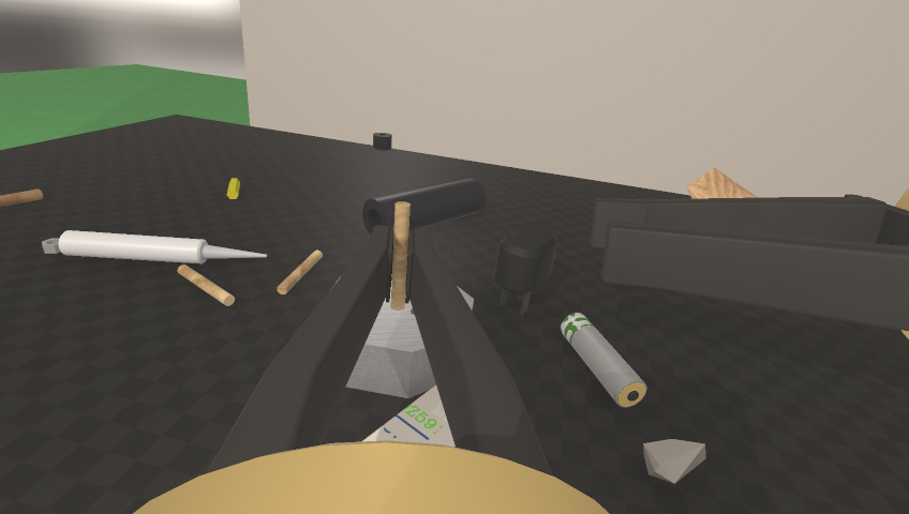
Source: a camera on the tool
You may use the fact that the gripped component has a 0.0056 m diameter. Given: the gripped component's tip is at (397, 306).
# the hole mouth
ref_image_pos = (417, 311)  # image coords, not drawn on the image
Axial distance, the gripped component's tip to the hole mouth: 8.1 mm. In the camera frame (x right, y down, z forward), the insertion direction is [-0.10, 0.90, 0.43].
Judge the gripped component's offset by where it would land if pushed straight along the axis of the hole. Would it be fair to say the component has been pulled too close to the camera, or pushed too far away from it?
pulled
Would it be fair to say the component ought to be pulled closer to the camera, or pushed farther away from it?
pushed
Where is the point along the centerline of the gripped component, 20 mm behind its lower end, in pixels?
(399, 262)
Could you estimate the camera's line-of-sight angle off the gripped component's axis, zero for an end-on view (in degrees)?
59.1
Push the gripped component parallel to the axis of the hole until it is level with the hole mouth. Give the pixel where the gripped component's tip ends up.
(396, 323)
